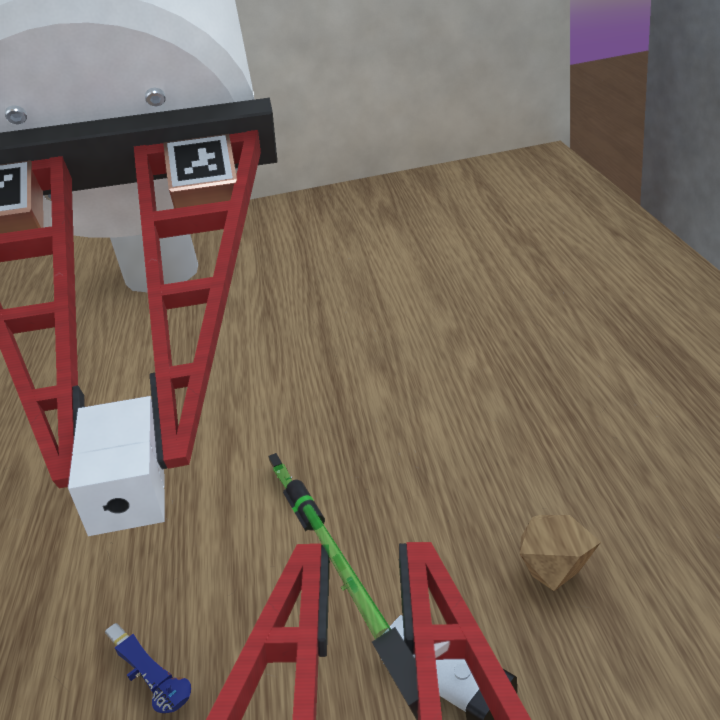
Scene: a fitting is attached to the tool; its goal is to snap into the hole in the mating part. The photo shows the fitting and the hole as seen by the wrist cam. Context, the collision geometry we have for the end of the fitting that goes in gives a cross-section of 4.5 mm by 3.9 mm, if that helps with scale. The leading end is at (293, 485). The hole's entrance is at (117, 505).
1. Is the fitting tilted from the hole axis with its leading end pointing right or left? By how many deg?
15° left
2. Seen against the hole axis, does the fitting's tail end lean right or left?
Right
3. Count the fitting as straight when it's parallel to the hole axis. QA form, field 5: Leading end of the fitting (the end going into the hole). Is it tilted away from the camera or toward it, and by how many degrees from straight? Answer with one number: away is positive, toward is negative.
2°
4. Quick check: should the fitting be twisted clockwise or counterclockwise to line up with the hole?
clockwise
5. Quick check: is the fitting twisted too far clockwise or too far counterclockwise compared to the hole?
counterclockwise
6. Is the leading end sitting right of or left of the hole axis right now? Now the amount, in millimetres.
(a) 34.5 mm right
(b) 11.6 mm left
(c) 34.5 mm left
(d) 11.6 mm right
a
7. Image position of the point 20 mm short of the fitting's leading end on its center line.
(335, 555)
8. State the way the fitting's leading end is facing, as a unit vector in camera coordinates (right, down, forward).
[-0.45, -0.53, 0.72]
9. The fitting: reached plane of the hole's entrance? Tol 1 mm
Yes
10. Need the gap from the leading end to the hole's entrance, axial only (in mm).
0.6
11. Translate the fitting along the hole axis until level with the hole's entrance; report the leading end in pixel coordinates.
(293, 483)
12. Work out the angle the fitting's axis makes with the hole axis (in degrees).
15
